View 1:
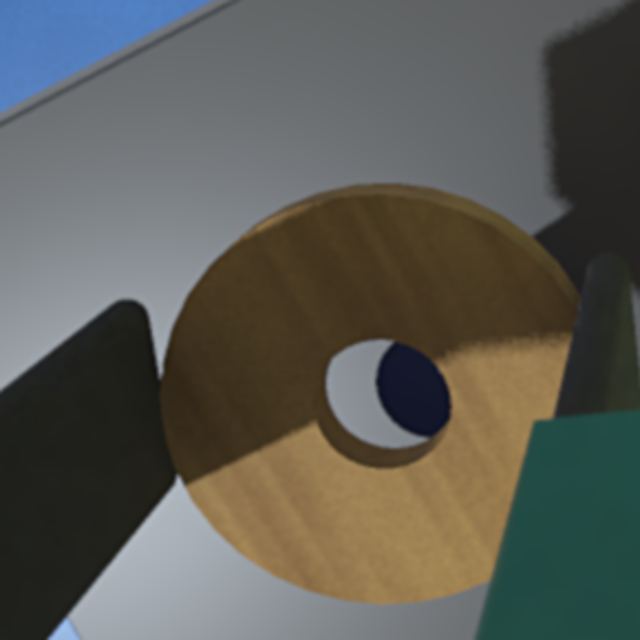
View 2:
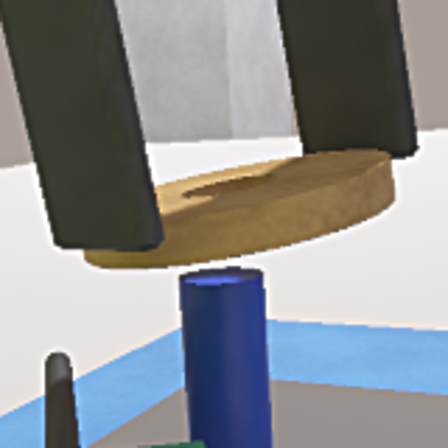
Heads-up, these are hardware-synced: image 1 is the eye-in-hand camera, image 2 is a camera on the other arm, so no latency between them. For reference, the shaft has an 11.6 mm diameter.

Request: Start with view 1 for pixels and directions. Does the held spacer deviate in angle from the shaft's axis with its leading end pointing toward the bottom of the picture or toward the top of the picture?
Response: Up
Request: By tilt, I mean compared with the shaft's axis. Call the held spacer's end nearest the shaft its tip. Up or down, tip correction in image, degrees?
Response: Down 4°
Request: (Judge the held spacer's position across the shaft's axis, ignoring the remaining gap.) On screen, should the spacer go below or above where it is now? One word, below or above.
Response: below
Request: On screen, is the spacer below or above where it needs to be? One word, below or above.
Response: above
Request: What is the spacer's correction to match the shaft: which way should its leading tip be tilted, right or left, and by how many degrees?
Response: Right, 7 degrees
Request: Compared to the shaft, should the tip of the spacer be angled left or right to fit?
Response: Right.
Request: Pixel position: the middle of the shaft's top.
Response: (430, 384)
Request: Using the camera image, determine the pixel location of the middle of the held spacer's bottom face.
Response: (393, 385)
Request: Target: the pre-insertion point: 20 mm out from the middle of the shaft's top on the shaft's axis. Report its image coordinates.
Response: (367, 445)
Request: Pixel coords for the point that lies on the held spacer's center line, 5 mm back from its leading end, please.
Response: (383, 403)
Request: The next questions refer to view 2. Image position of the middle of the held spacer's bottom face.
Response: (236, 226)
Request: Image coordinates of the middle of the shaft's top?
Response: (220, 274)
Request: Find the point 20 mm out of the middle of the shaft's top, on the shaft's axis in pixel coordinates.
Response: (211, 123)
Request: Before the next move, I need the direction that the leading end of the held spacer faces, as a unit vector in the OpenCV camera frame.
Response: [0.21, 0.95, 0.23]
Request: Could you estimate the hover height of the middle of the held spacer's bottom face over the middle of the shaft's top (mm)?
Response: 6.4
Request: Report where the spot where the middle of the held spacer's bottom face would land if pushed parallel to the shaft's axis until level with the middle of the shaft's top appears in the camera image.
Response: (239, 274)
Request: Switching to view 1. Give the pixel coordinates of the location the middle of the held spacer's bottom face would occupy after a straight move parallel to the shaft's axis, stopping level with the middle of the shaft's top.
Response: (412, 368)
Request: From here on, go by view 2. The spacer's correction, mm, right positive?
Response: -2.4 mm
